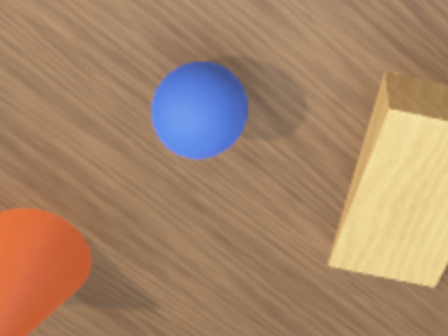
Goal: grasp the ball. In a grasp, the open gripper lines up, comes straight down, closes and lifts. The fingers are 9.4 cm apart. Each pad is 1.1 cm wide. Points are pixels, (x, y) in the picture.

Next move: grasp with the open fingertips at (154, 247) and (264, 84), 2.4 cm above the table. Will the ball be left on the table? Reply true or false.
true
